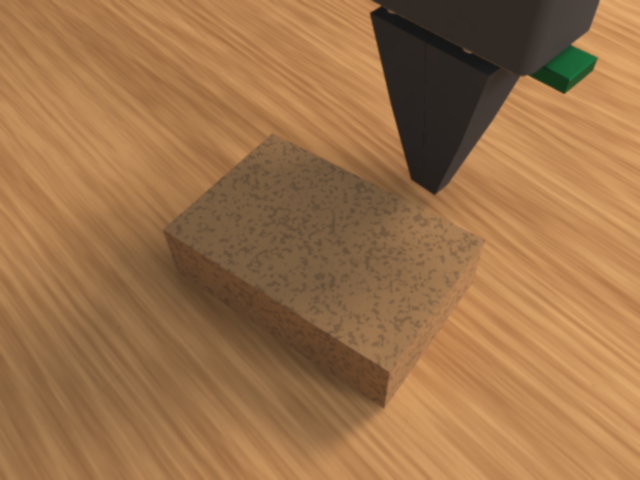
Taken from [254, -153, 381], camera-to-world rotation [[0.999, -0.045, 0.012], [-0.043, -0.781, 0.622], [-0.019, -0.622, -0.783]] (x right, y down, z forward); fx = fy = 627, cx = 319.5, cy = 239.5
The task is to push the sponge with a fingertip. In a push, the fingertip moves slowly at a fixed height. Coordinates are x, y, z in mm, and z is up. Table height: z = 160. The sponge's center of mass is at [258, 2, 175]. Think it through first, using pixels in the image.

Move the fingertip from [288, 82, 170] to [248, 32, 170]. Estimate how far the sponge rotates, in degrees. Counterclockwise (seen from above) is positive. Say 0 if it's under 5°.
Center of mass: [322, 257]
Path: [375, 132] to [297, 211]
Looking along the push, its line passes 27 mm right of the center of mass.
Pushing on the right turns it counterclockwise.
Answer: 15
